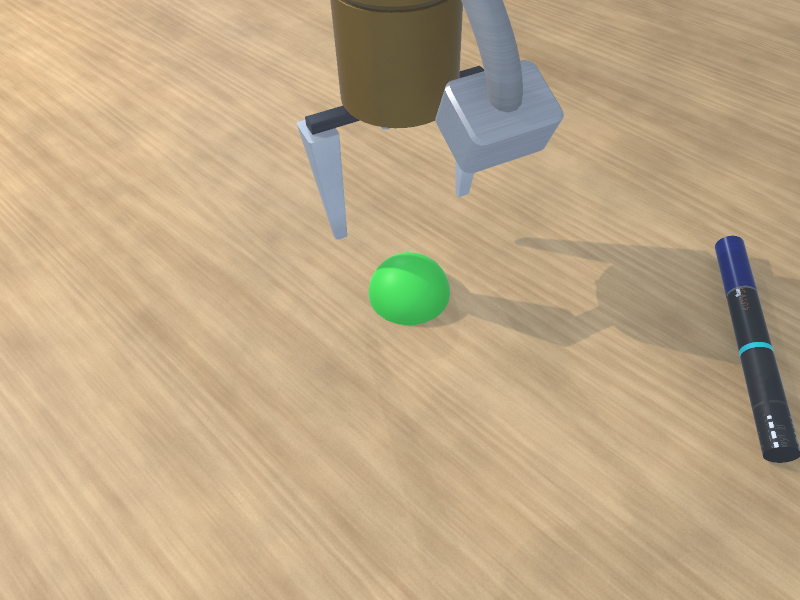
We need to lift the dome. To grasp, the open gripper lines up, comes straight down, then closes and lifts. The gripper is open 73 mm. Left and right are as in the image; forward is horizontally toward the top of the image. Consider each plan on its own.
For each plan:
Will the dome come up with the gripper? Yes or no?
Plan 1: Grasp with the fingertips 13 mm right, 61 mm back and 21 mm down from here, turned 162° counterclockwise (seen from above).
No
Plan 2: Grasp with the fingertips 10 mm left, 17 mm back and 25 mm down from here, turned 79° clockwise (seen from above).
No
